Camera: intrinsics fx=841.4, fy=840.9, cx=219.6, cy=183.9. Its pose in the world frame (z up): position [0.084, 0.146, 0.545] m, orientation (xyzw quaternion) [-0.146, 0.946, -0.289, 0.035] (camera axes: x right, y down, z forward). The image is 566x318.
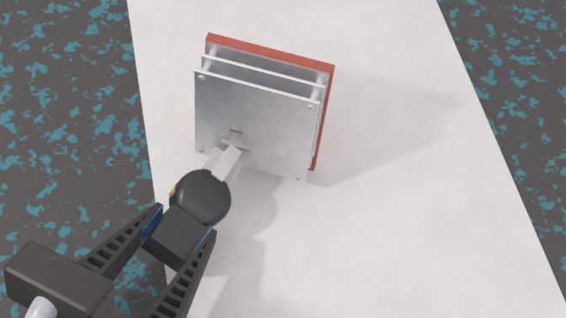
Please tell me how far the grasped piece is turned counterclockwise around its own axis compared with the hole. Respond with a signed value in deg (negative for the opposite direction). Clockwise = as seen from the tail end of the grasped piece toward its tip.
-23
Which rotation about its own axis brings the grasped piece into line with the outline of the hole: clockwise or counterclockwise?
counterclockwise
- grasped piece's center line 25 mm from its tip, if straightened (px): (220, 179)
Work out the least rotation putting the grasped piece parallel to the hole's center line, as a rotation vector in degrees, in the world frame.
[2, 0, 10]
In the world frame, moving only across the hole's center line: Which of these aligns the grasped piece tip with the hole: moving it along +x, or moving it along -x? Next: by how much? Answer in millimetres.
2.0 mm -x
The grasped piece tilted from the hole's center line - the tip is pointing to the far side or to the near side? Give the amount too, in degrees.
4° to the near side
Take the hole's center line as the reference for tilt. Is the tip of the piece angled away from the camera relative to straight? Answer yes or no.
no
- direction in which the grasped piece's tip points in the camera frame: [0.48, -0.75, 0.46]
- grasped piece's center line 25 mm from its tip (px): (214, 178)
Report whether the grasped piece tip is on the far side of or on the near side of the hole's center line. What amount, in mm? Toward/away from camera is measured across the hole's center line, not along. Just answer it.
12.8 mm to the far side
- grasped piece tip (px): (230, 153)
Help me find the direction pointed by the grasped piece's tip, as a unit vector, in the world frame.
[-0.20, -0.98, 0.04]
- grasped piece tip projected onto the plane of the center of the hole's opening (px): (232, 148)
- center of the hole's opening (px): (236, 138)
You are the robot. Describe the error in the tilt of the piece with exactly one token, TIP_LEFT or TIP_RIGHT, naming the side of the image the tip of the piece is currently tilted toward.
TIP_RIGHT
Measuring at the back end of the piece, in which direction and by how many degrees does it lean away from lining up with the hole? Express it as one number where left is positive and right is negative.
+10°
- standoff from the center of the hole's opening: 4.9 mm
